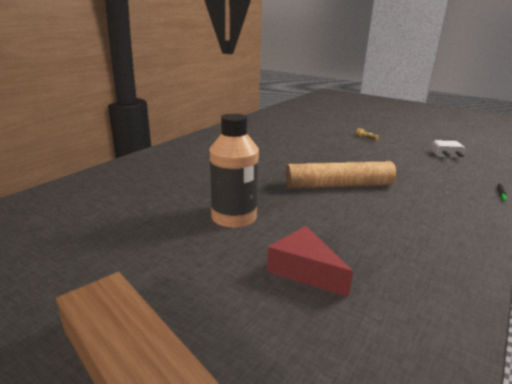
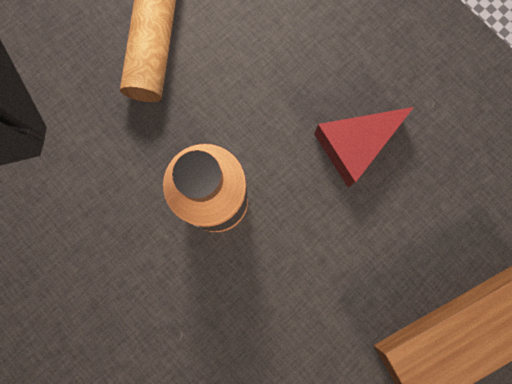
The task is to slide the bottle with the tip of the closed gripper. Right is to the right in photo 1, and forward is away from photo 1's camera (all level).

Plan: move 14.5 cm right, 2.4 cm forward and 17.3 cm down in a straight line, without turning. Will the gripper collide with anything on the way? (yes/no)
yes
